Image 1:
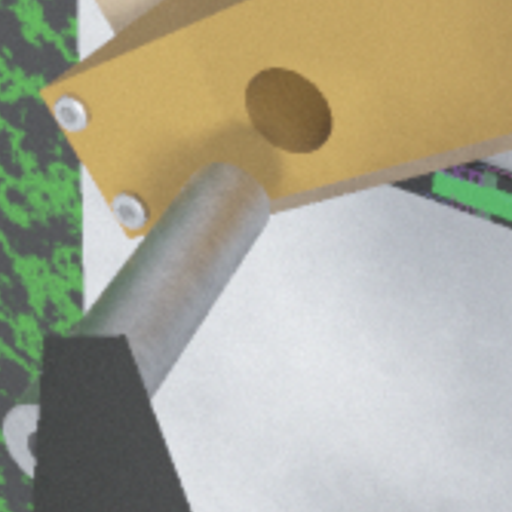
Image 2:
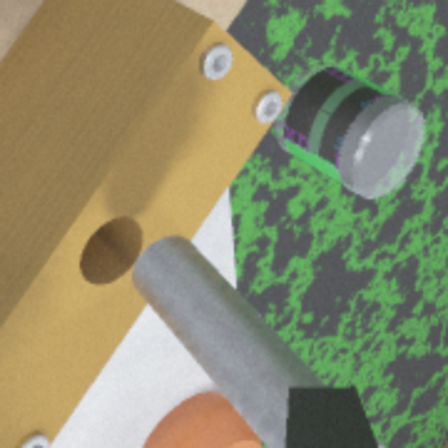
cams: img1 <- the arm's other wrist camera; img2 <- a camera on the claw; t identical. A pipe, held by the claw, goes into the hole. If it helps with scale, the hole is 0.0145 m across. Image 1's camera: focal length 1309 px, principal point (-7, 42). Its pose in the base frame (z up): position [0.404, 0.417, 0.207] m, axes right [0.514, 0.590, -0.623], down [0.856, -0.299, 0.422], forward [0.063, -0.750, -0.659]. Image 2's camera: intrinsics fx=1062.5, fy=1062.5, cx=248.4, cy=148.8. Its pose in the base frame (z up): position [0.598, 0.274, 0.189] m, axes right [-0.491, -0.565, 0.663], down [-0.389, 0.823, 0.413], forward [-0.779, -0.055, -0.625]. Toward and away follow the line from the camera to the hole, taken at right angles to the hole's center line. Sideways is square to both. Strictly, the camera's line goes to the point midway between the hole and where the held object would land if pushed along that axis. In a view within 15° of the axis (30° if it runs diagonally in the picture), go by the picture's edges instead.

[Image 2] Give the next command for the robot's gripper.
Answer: Swing the pipe's tail end 7.6 degrees up in the image and 2.9 degrees away from the camera, pivoting on its tip. Shift the pipe 3.7 mm down in the image and 5.6 mm away from the camera. Then push it straight in.
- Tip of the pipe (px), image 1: (228, 200)
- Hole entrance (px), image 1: (287, 111)
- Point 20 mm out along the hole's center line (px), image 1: (219, 176)
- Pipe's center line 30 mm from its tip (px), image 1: (140, 324)
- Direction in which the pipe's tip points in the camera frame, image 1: [0.51, -0.44, 0.74]
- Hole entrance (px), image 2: (112, 251)
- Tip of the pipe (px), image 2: (163, 265)
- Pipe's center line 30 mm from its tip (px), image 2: (259, 373)
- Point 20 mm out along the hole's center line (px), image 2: (178, 305)
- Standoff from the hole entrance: 16.3 mm
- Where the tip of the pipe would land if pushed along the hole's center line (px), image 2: (109, 223)
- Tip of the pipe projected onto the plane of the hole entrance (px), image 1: (282, 147)
